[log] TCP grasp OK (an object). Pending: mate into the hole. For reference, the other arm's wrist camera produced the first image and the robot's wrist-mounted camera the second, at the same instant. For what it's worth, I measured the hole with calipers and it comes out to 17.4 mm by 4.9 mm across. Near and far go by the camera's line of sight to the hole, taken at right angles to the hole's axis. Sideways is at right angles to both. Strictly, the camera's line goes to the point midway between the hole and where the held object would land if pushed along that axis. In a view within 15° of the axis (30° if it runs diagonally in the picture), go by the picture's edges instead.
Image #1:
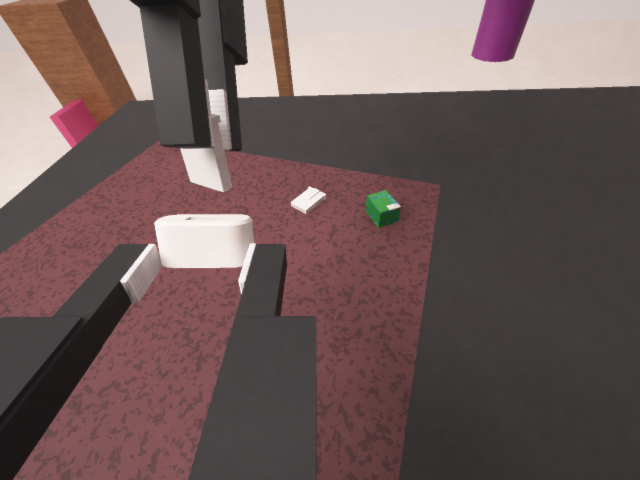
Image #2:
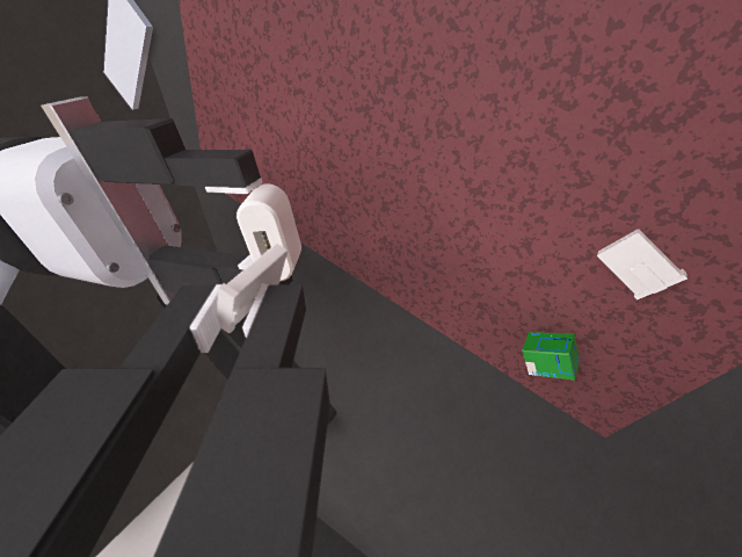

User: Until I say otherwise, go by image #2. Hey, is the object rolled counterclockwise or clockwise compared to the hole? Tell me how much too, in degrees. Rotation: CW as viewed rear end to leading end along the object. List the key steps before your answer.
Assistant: Across its leading end, its midline runs from (272, 260) to (284, 267)
Matched to the hole, that would run from (273, 262) to (283, 264)
So it's rolled about 30° clockwise
=> clockwise, 30 deg

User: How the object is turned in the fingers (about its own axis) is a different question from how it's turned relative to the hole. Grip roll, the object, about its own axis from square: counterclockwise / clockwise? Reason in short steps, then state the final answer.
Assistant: Across its leading end, its midline runs from (272, 260) to (284, 267)
Square in the fingers, that would run from (272, 262) to (284, 265)
So it's rolled about 23° clockwise
=> clockwise

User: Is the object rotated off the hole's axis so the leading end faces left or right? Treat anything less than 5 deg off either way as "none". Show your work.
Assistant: Leading end at (278, 263)
20 mm back along its center line: (237, 300)
If it were straight, that would be at (259, 302)
The difference has a component of 21.3 px left
At about 3.59 px/mm, that's 21.3 / 3.59 = 5.9 mm
Its rear end leans asin(5.9 / 20) = 17° that way, so its leading end points right
=> right

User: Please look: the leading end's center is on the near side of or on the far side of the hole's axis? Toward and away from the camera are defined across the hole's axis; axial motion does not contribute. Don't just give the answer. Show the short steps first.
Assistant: Image #2: leading end at (278, 263), hole at (266, 252)
Image #1: leading end at (211, 185), hole at (211, 218)
Let g be the gap along the axis, d the offset away from image #2's camera, and s the offset to the right in image #2
s ≈ 5.4 mm
In image #2 it looks 1.5 mm out along the axis: 0.61 g + 0.79 d - 0.03 s = 1.5
In image #1 it looks 12.2 mm out along the axis: 0.98 g - 0.18 d + 0.11 s = 12.2
Solving: g = 10.7 mm, d = -6.2 mm
=> near side

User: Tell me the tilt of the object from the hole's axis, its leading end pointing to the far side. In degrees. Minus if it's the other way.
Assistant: -13

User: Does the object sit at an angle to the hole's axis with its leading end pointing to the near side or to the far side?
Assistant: near side

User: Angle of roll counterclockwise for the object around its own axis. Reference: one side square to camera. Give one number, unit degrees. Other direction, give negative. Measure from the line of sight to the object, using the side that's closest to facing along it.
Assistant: 22
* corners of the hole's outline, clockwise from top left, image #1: (183, 220), (189, 216), (237, 216), (234, 220)
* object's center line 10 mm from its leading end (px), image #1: (204, 159)
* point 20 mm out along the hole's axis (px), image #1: (204, 159)
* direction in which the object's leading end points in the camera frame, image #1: [0.01, 0.78, 0.62]
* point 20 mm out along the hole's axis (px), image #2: (247, 286)
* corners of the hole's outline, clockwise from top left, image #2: (252, 231), (265, 230), (279, 271), (266, 271)
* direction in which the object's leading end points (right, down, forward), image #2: [0.41, -0.57, 0.71]
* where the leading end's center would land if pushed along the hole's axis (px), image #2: (286, 246)
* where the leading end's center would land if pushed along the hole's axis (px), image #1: (214, 213)

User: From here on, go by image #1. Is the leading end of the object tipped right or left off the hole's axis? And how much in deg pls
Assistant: right, 8 deg

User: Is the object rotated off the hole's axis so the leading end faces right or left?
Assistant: right
